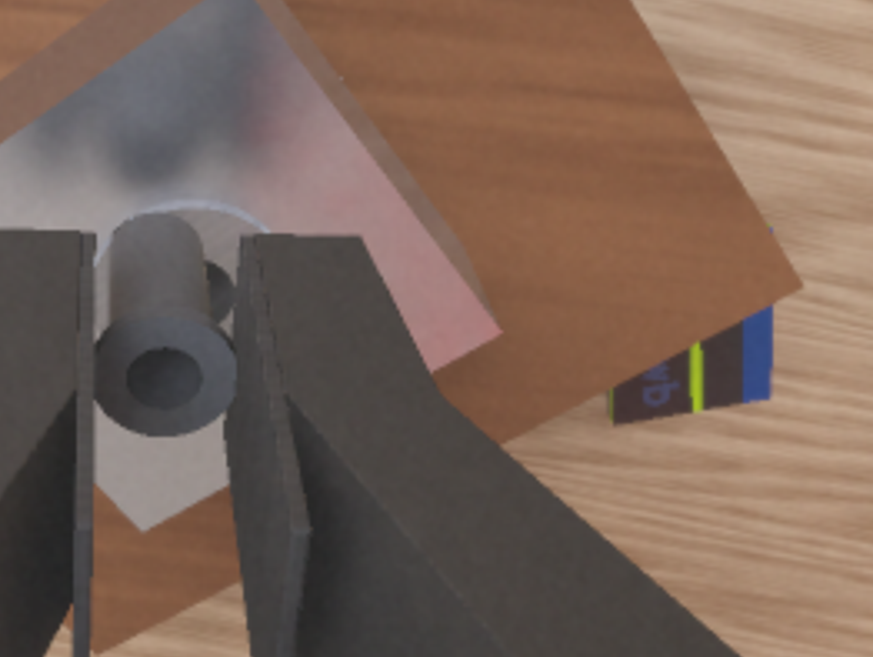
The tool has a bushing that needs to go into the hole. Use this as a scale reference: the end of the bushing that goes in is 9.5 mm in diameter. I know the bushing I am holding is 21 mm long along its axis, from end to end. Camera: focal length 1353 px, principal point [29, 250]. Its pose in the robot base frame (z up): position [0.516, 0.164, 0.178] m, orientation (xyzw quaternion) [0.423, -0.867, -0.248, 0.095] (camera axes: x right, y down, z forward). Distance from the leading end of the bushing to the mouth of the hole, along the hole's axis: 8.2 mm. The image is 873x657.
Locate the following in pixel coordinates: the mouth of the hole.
[190, 296]
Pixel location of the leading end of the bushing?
[155, 253]
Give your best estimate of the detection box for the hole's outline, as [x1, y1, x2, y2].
[145, 258, 235, 333]
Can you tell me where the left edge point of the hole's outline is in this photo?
[146, 300]
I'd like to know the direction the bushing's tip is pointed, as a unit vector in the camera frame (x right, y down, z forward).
[0.05, -0.51, 0.86]
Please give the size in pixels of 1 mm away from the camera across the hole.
7.7
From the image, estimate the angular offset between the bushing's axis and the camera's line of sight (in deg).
31
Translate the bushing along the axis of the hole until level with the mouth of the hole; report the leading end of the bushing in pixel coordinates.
[153, 214]
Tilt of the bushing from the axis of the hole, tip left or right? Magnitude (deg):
0°
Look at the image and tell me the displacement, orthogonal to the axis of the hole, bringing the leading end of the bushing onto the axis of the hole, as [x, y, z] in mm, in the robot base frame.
[-10.8, 2.8, 0.0]
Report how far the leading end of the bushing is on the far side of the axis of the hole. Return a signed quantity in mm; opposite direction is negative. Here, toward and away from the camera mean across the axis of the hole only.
-10.6
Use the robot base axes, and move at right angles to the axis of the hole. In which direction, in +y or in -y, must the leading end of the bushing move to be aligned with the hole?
+y
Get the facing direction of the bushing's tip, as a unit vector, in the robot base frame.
[0.00, 0.00, -1.00]
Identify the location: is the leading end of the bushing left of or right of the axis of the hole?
left
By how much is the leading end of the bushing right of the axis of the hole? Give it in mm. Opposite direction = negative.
-3.2
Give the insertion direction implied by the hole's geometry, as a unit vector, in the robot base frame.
[0.00, 0.00, -1.00]
